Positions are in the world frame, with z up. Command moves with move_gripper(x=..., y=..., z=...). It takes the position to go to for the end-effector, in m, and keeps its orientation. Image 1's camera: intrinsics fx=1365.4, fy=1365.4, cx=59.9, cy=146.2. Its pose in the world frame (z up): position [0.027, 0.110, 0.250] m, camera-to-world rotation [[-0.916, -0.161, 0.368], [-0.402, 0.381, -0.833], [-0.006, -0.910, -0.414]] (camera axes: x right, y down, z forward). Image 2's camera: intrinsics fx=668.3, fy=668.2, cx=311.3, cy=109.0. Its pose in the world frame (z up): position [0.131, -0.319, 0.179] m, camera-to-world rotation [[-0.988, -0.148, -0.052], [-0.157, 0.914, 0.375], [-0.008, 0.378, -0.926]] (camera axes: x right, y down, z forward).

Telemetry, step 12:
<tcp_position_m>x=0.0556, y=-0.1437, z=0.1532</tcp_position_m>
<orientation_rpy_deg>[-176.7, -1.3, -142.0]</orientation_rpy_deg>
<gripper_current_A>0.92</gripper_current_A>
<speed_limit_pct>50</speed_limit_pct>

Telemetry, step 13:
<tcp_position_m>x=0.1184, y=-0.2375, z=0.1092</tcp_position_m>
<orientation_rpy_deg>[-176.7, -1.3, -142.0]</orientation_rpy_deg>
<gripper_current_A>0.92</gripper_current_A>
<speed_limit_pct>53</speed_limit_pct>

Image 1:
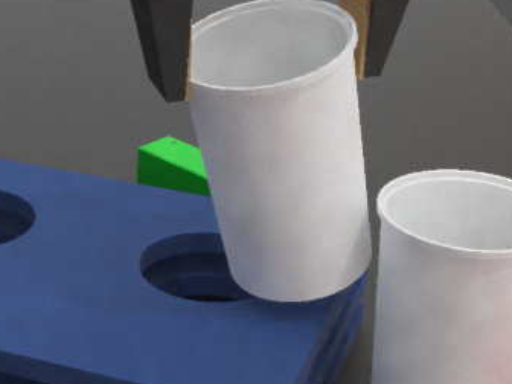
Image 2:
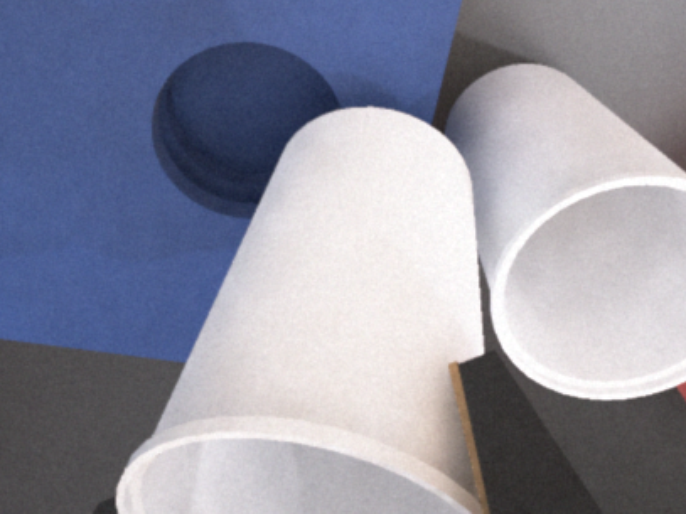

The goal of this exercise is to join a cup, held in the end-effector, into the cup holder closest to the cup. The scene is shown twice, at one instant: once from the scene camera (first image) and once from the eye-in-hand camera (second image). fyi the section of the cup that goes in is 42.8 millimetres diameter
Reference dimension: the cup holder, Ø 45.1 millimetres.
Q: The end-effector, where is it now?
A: x=0.1184, y=-0.2375, z=0.1092
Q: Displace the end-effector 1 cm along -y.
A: move_gripper(x=0.1184, y=-0.2475, z=0.1092)
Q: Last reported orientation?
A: [-176.7, -1.3, -142.0]
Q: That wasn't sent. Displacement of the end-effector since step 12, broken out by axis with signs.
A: x=0.0628, y=-0.0938, z=-0.0440
